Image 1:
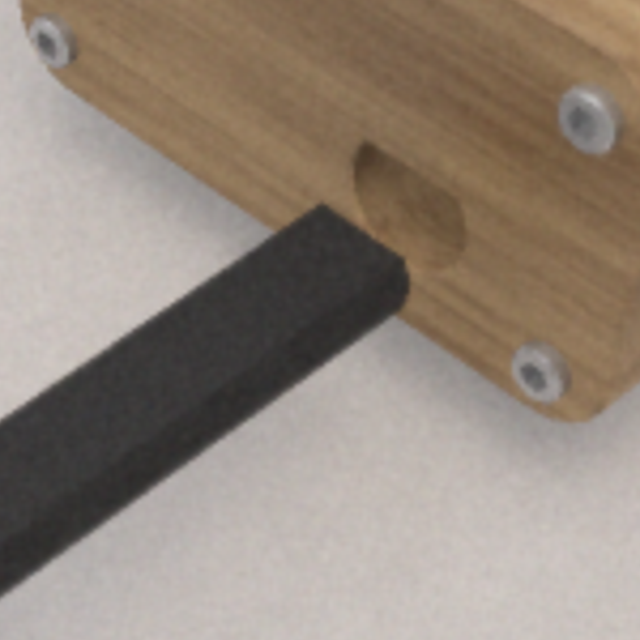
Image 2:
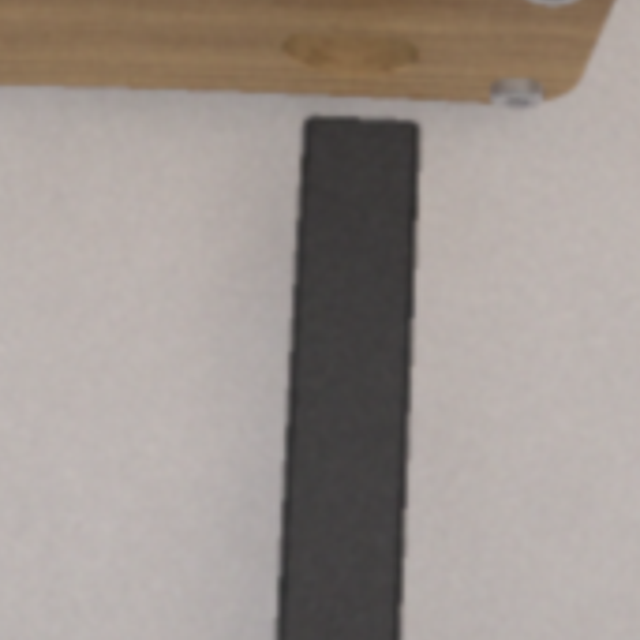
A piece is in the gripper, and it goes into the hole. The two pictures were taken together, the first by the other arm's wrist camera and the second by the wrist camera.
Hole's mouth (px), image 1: [406, 207]
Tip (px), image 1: [358, 257]
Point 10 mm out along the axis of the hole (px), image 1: [313, 272]
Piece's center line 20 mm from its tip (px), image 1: [162, 394]
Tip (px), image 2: [361, 128]
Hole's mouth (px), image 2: [350, 53]
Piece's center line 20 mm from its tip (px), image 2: [350, 369]
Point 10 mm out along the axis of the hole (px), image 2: [344, 167]
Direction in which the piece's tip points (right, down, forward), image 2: [0.04, -0.98, 0.19]
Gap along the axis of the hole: 6.5 mm
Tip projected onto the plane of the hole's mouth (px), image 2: [365, 53]
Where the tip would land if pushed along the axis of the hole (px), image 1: [418, 215]
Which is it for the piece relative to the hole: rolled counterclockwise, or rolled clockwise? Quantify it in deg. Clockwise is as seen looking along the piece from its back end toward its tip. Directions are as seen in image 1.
0°
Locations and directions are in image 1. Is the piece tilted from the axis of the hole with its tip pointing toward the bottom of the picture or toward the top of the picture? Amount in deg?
0°
